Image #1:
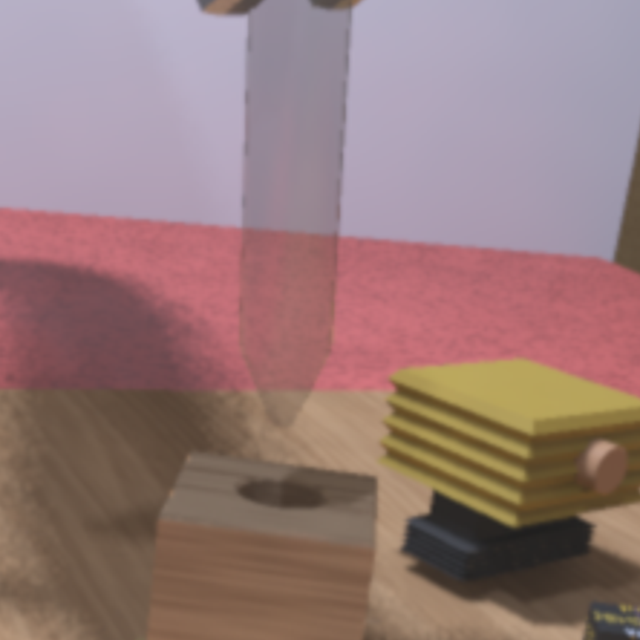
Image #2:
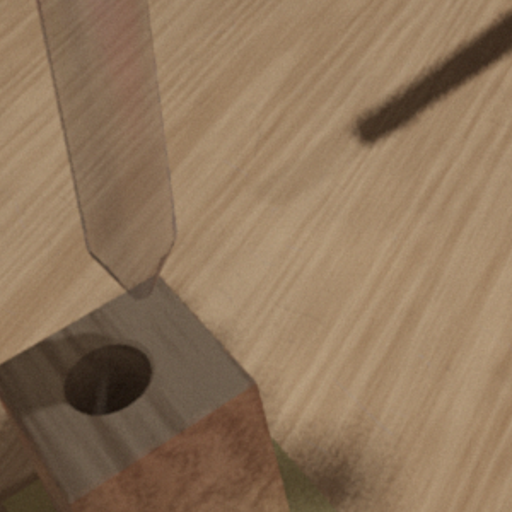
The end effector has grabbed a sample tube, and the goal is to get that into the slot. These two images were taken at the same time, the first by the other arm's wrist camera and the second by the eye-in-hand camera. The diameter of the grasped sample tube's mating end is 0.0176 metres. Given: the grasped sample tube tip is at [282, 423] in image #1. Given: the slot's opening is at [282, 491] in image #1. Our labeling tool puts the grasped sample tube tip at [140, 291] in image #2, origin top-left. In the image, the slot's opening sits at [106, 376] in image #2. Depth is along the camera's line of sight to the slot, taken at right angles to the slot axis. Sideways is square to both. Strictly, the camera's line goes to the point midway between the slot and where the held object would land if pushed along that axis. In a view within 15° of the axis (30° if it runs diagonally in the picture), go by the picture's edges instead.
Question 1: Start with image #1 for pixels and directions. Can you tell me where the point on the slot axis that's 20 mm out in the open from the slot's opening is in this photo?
[294, 399]
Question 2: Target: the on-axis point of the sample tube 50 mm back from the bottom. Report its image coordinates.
[293, 161]
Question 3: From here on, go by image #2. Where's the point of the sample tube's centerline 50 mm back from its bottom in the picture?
[108, 94]
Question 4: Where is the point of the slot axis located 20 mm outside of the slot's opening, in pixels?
[81, 312]
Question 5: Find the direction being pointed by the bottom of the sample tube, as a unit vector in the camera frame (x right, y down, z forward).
[0.00, 0.77, 0.64]
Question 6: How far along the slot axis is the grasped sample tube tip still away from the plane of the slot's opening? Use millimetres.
18 mm
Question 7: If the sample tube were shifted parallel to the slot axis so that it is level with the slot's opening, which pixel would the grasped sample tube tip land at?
[160, 349]
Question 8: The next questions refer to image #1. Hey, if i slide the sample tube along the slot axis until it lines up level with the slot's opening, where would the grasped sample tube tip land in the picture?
[271, 510]
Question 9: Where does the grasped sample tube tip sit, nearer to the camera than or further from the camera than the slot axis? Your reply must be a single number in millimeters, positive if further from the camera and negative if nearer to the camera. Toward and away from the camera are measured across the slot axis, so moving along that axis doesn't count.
-12
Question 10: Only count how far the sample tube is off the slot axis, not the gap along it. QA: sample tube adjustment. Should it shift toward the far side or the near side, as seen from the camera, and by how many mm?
Far side, 12 mm
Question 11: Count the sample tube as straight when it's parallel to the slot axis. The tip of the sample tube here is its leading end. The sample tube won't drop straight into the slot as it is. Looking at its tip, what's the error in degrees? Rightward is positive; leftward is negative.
+4°
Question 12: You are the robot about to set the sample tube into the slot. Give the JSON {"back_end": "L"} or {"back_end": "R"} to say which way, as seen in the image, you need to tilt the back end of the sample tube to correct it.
{"back_end": "R"}
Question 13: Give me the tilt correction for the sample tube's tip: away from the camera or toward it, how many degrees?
Toward the camera, 5°
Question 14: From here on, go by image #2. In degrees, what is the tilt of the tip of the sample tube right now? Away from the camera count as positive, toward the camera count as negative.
+3°
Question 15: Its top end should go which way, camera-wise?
Away from the camera.
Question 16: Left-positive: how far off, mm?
-12 mm
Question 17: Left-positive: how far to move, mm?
12 mm
